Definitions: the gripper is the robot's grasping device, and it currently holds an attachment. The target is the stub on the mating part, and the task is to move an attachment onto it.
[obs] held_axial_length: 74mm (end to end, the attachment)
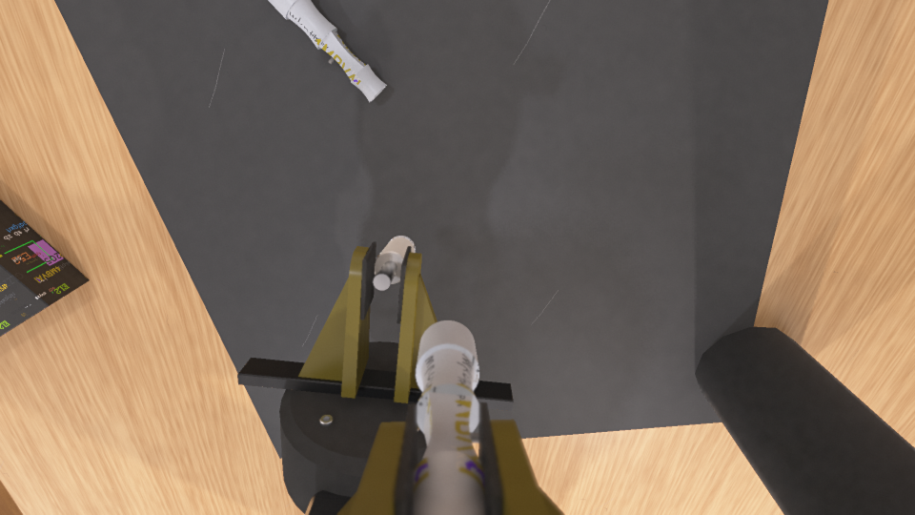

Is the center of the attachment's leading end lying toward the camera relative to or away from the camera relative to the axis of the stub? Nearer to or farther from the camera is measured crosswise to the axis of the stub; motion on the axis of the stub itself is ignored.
Away
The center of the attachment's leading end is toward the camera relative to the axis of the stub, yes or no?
No
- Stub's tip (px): (381, 282)
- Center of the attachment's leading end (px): (447, 346)
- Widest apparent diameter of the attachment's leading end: 55 px
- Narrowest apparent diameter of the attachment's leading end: 51 px
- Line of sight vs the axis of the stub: 17 degrees
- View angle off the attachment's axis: 23 degrees
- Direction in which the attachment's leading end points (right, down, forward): [-0.04, -0.20, 0.98]
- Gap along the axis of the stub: 20 mm
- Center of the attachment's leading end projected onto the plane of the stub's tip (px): (447, 324)
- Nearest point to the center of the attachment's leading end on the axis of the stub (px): (372, 298)
